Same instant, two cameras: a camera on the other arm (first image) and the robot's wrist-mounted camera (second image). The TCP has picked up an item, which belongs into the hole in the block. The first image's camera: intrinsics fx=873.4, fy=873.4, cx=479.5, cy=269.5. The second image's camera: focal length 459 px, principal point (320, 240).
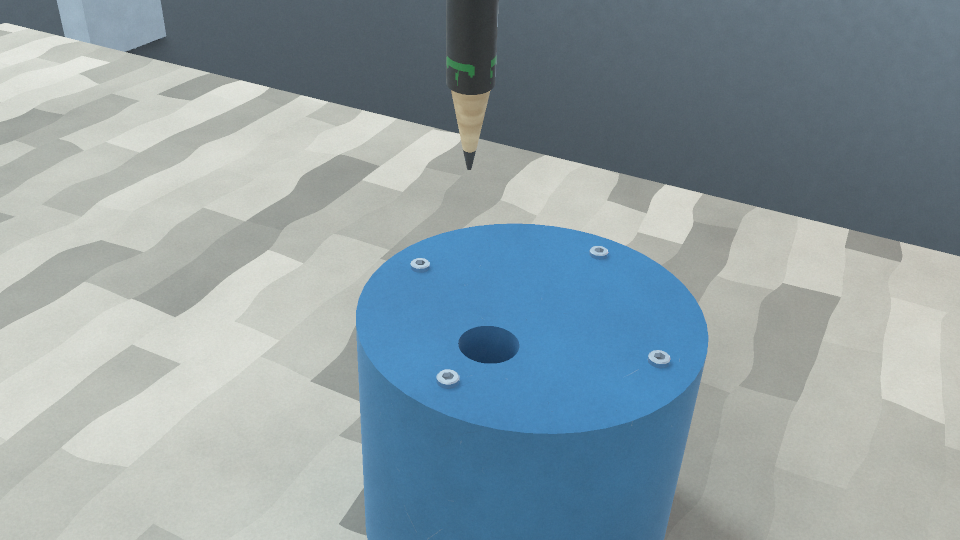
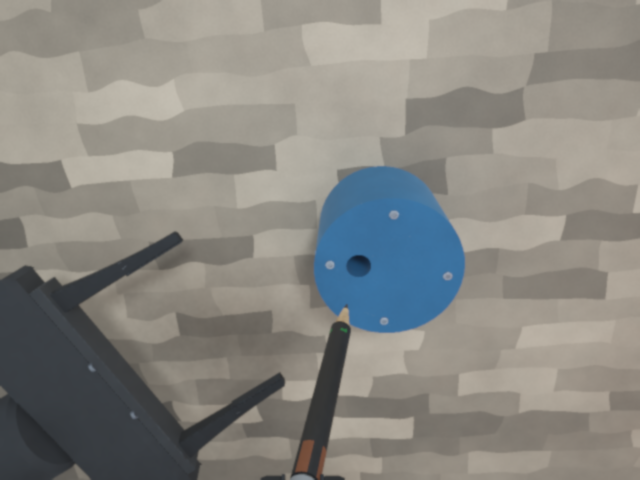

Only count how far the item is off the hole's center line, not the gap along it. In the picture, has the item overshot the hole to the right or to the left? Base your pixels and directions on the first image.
It has overshot to the left.
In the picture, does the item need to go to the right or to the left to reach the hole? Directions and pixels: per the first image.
It needs to go to the right.
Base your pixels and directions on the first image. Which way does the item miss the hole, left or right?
left
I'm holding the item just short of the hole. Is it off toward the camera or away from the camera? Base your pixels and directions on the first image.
It's off toward the camera.
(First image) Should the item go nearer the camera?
No
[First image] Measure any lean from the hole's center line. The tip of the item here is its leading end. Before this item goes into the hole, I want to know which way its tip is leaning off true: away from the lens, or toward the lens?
Away from the lens
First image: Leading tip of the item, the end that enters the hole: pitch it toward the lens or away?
Toward the lens
